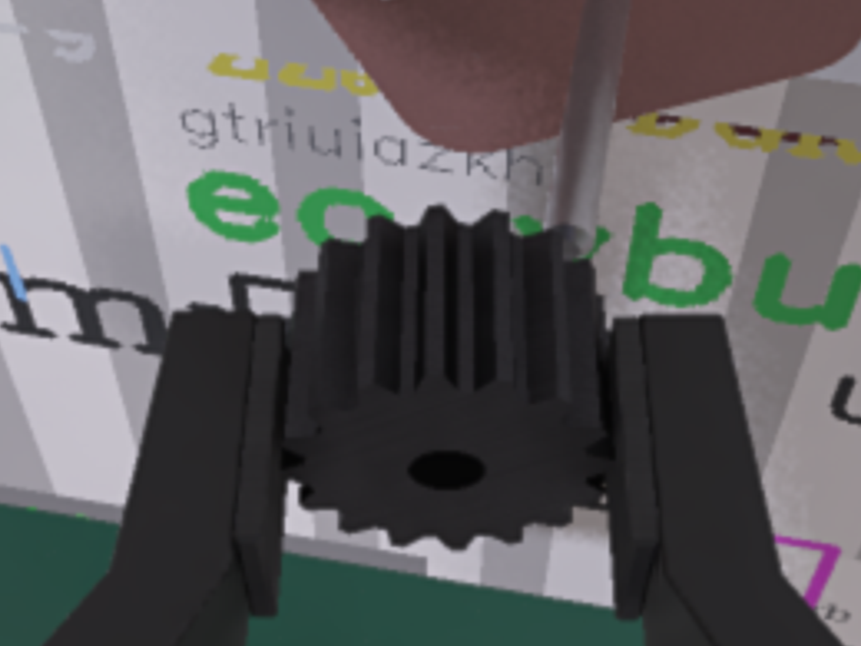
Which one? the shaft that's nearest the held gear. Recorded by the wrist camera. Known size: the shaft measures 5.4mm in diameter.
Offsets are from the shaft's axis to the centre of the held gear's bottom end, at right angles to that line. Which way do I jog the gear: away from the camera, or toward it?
away

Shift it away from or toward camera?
Away
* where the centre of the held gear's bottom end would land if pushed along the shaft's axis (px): [466, 222]
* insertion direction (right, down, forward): [0.18, -0.77, 0.61]

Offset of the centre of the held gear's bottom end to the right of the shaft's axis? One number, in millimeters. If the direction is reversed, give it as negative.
-10.3

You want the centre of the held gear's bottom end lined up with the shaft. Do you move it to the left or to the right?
right
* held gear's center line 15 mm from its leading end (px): [447, 440]

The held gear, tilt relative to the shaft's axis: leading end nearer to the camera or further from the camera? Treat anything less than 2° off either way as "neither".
neither
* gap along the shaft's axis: 10.6 mm
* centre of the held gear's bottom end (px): [448, 306]
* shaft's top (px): [566, 250]
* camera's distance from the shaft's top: 15.2 cm

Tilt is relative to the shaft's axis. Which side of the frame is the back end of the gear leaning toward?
Right

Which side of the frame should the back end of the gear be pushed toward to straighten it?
Left
